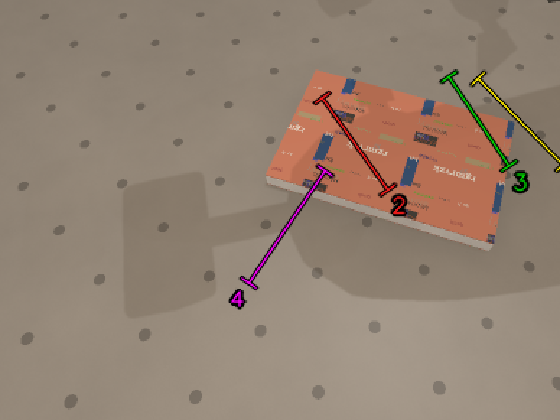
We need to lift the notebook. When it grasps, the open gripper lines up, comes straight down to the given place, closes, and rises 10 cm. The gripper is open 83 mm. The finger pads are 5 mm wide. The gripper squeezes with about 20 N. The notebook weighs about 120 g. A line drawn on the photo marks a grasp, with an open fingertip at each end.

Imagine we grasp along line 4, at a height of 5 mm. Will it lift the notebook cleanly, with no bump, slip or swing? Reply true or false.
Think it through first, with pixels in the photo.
Open fingertips: (248, 283) and (325, 170)
Way in: a finger hits the notebook at (324, 160).
Answer: false
